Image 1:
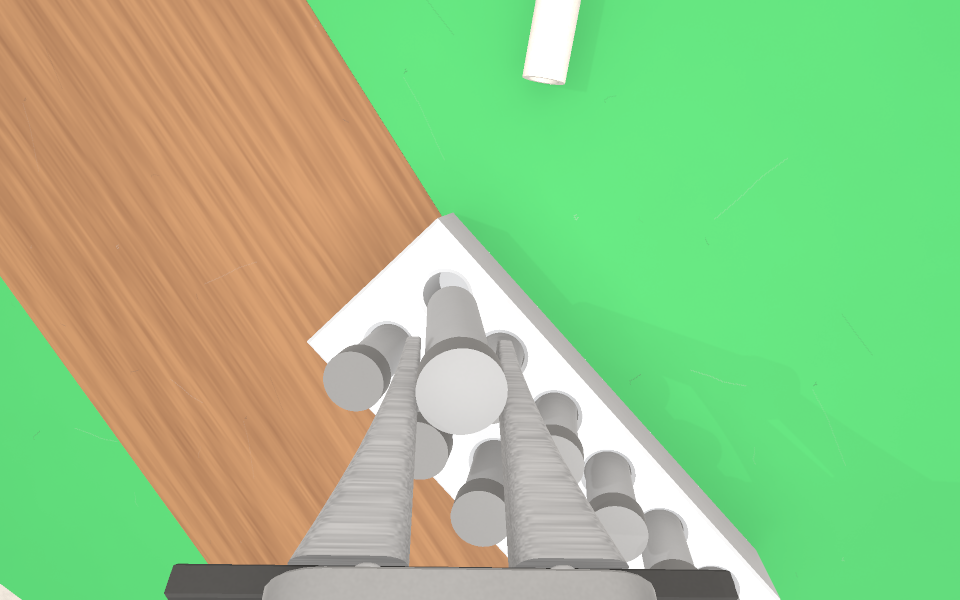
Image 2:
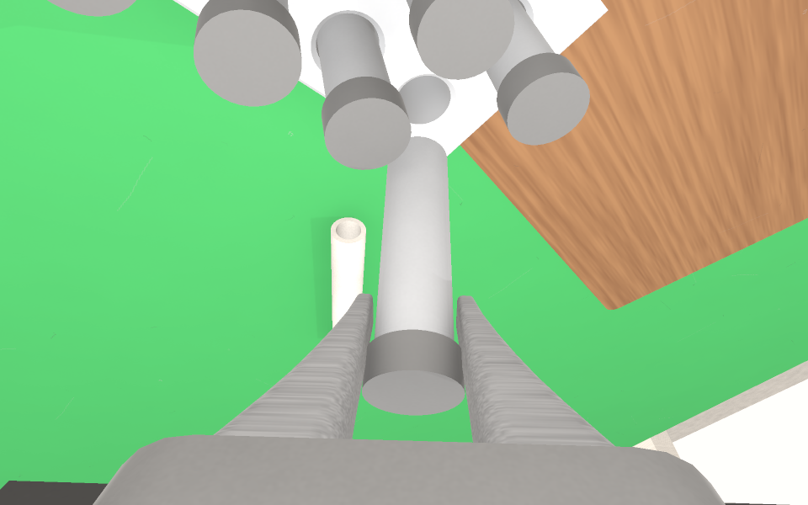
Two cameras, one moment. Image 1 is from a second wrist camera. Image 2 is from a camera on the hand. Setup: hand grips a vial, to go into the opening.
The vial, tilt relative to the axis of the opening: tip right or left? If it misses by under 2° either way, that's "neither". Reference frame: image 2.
right
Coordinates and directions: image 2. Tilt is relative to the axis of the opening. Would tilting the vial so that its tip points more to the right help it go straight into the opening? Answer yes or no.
no
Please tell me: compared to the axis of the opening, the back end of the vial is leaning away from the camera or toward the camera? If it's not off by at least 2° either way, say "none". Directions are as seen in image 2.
toward
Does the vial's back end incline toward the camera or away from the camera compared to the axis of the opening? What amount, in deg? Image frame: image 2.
toward, 4°
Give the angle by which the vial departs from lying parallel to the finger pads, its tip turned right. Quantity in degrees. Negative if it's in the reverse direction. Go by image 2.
0
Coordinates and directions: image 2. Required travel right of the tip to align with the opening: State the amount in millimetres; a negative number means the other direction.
7.5
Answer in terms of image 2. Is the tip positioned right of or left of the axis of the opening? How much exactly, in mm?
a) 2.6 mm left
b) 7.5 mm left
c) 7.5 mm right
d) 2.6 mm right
b
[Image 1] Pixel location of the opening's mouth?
[445, 296]
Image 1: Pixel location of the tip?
[452, 310]
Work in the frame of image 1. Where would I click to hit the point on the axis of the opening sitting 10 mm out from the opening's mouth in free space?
[440, 301]
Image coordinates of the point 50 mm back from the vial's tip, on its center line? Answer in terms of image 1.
[457, 355]
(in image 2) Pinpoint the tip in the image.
[417, 158]
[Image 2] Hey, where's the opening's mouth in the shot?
[424, 103]
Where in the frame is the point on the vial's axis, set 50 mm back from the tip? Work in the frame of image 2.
[415, 291]
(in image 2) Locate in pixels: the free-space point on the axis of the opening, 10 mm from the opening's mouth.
[430, 121]
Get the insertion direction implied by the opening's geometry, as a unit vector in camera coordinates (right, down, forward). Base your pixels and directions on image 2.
[-0.18, -0.76, 0.62]
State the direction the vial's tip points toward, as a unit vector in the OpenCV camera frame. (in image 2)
[0.03, -0.76, 0.64]
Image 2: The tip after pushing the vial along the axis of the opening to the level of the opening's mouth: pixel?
[402, 108]
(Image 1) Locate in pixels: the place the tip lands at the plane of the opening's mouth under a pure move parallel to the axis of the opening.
[464, 295]
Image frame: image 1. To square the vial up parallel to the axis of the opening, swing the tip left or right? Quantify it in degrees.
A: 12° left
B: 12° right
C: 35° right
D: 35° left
B
